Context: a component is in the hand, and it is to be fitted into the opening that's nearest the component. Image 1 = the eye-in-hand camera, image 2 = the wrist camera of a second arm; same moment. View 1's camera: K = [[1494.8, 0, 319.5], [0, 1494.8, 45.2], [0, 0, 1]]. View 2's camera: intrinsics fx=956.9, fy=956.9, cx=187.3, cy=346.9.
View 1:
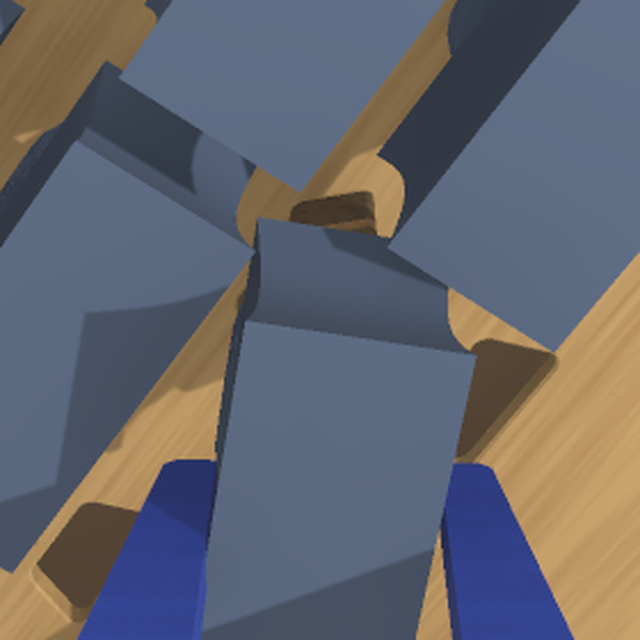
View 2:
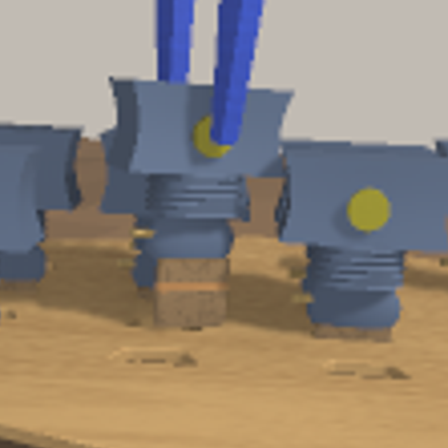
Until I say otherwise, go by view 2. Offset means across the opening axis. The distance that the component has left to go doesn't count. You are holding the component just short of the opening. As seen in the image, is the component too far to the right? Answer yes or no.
Yes
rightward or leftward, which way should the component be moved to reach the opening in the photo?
leftward
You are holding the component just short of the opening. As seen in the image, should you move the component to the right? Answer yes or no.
No
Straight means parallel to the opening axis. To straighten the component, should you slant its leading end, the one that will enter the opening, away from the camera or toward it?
away
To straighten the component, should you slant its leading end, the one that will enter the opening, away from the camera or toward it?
away
